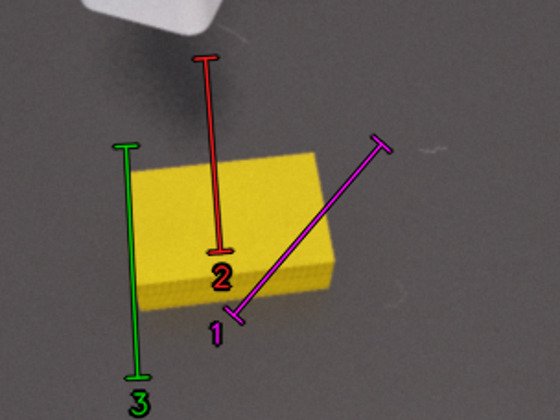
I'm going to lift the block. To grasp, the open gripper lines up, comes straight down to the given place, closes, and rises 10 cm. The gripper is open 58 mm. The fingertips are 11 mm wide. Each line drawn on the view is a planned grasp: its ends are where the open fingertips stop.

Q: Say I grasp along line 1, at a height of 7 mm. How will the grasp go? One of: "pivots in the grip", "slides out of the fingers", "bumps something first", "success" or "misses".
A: slides out of the fingers
